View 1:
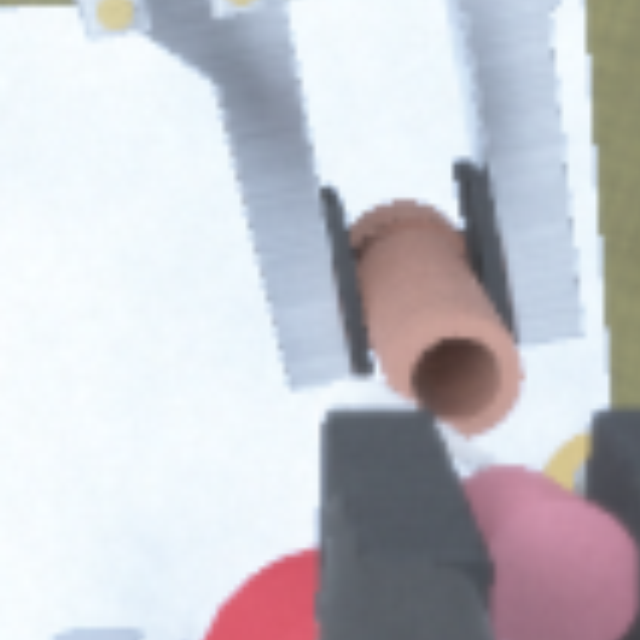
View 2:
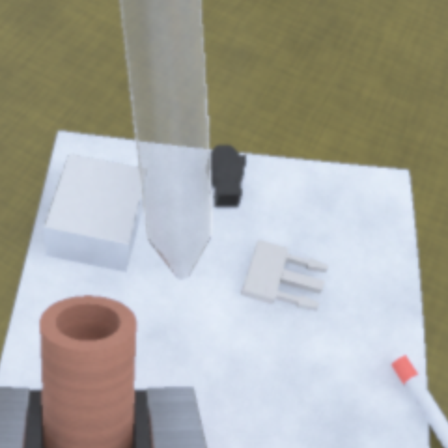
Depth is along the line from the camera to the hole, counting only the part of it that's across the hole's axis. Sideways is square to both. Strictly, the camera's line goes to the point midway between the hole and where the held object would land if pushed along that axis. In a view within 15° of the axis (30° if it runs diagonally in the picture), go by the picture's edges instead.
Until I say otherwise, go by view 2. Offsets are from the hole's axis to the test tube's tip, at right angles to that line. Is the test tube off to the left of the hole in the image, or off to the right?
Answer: It's off to the right.

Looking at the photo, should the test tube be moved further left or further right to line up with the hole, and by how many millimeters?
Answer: Further left, 14 mm

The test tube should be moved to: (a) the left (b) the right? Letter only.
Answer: a

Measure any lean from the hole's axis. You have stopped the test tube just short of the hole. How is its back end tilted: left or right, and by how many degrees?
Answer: Left, 6°

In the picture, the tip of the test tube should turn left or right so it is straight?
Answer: left

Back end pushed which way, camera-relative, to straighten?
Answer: Away from the camera.

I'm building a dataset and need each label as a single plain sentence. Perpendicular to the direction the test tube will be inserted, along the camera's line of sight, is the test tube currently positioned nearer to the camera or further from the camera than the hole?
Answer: It is positioned nearer to the camera.
